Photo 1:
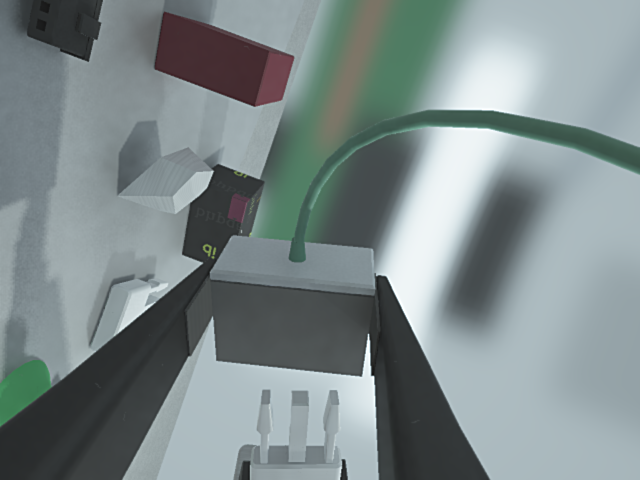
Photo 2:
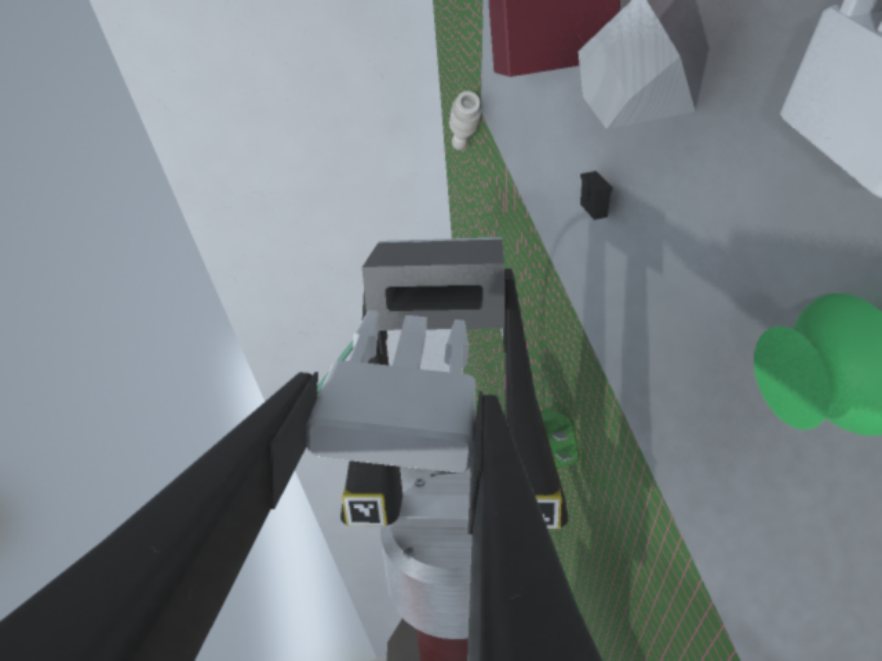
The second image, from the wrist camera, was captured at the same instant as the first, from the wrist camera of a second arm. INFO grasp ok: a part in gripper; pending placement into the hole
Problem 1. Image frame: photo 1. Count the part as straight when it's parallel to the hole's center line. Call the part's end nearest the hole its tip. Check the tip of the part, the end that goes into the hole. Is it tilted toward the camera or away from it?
Away from it
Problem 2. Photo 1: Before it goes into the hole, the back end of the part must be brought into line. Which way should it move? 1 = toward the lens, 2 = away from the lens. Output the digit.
2
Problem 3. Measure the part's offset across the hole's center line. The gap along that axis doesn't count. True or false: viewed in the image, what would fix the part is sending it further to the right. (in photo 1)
False
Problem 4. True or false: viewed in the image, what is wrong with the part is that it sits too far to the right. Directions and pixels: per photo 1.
True
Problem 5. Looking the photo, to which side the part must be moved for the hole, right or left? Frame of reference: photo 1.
Left
